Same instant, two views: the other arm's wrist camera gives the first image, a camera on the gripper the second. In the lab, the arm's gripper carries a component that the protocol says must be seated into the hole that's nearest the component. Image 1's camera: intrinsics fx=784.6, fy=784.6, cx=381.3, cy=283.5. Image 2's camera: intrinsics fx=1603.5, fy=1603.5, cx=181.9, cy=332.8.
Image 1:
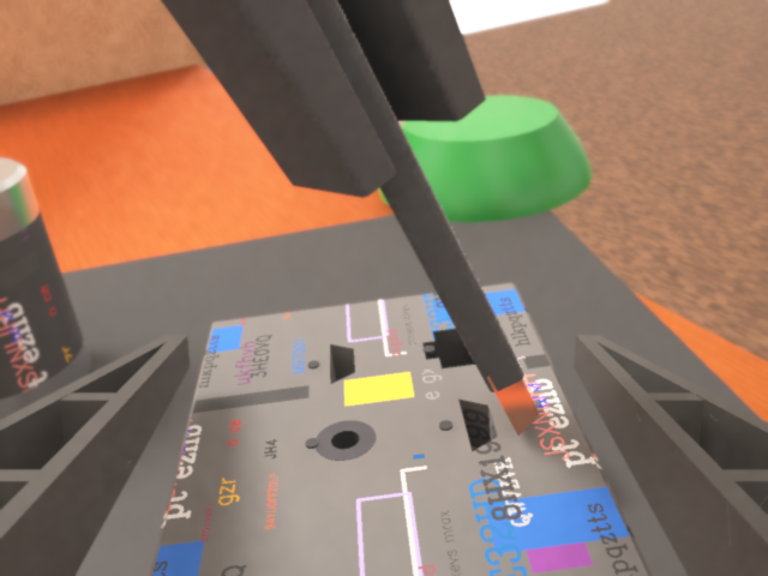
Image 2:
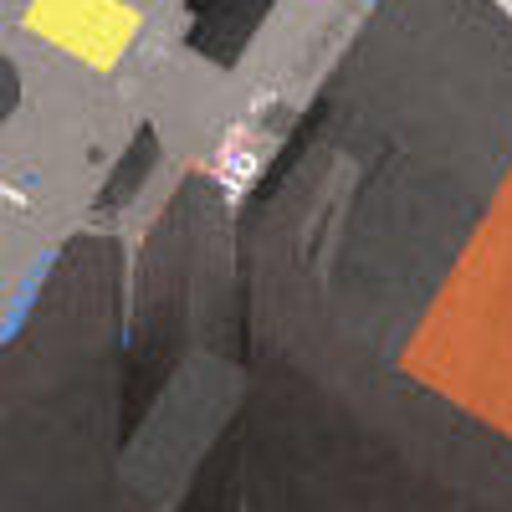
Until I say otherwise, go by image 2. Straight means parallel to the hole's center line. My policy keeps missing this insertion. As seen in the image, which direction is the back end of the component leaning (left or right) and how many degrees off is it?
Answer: Left, 18 degrees
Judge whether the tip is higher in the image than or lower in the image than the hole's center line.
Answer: Lower
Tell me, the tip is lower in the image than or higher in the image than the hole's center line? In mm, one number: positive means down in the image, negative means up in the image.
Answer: 3.4
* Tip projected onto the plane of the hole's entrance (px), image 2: (176, 196)
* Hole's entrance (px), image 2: (130, 173)
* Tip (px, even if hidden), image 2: (181, 203)
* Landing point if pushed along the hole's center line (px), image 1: (520, 415)
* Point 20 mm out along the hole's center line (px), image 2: (187, 245)
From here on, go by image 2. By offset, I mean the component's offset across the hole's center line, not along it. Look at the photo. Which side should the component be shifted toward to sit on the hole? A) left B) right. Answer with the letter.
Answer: A
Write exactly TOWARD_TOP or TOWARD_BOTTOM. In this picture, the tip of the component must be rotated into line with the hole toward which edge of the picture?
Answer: TOWARD_TOP
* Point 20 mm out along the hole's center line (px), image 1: (470, 304)
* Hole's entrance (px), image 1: (479, 422)
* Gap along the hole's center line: 2.0 mm
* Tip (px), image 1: (520, 404)
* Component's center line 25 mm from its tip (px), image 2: (181, 265)
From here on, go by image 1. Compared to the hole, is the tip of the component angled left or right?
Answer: Right.
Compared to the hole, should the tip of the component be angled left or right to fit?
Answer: Left.
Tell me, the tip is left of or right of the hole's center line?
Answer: Right
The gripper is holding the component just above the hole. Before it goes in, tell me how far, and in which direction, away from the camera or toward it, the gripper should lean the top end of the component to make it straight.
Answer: 6 degrees, away from the camera
